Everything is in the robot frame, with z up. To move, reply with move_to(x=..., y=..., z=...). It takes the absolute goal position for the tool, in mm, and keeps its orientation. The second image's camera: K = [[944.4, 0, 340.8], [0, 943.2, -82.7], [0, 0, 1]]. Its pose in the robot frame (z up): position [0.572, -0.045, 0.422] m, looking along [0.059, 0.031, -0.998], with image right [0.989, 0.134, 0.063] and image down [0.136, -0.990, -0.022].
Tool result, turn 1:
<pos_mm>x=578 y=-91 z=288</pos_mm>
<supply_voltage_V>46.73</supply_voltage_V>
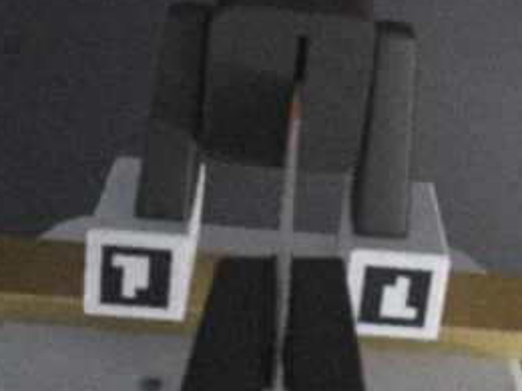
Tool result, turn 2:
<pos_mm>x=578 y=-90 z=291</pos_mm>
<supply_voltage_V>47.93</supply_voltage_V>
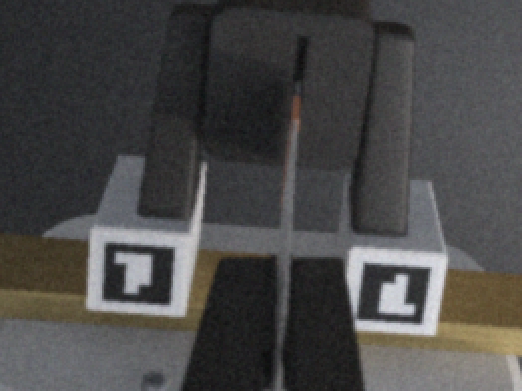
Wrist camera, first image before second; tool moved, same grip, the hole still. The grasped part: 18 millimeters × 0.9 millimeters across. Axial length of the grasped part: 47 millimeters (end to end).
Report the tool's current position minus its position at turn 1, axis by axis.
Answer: x=0 y=1 z=3
